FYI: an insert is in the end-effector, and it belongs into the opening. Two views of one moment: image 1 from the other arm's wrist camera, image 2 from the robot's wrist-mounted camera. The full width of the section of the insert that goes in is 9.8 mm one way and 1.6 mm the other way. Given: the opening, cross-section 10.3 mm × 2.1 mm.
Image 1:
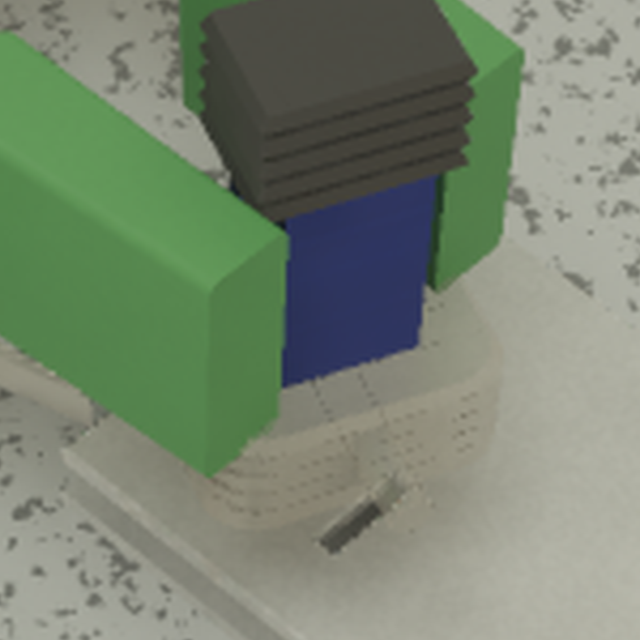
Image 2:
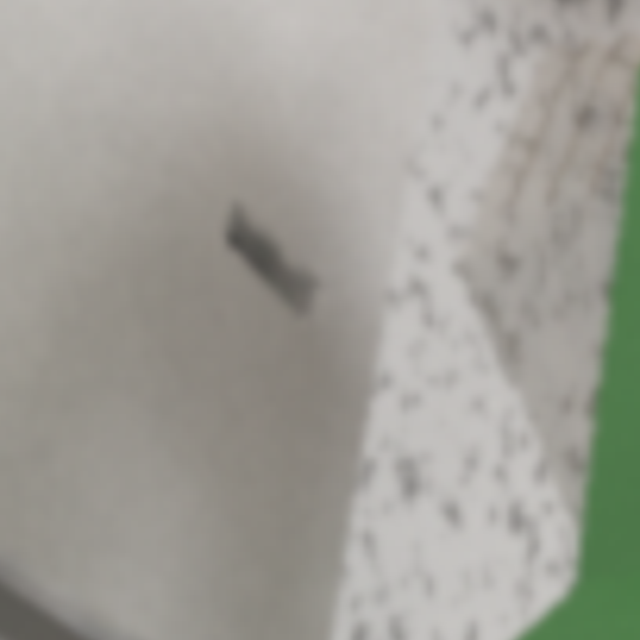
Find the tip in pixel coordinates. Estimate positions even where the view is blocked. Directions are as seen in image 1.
[313, 445]
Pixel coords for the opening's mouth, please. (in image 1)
[366, 509]
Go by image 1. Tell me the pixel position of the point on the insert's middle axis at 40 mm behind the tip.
[335, 106]
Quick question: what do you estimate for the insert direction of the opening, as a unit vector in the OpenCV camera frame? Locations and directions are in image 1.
[-0.06, 0.56, 0.83]
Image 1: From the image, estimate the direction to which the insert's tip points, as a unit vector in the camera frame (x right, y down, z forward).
[-0.06, 0.56, 0.83]
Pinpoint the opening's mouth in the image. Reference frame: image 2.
[275, 265]
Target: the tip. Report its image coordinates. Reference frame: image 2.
[484, 315]
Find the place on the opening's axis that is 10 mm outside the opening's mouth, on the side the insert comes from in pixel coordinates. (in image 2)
[435, 242]
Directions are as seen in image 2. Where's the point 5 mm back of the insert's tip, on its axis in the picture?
[565, 304]
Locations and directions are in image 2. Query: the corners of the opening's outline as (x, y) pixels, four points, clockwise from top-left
[236, 206], [320, 289], [313, 322], [228, 240]
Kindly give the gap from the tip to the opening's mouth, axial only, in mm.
11.2 mm
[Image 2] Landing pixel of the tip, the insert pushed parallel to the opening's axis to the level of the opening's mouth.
[307, 340]
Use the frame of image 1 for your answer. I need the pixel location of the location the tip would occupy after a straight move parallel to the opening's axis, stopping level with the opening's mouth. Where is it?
[308, 527]
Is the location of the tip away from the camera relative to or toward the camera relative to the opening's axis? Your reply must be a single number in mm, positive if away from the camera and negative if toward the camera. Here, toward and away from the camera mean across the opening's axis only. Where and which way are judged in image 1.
-2.3
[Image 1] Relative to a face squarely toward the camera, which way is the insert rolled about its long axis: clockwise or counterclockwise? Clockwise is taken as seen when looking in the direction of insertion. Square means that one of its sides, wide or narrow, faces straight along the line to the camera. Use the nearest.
counterclockwise
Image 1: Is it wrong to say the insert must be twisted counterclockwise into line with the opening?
No
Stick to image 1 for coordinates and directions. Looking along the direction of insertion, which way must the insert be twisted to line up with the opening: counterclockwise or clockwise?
counterclockwise
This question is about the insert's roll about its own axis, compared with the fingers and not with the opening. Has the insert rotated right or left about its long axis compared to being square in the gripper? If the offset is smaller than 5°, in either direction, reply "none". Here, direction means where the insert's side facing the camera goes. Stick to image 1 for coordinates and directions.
left
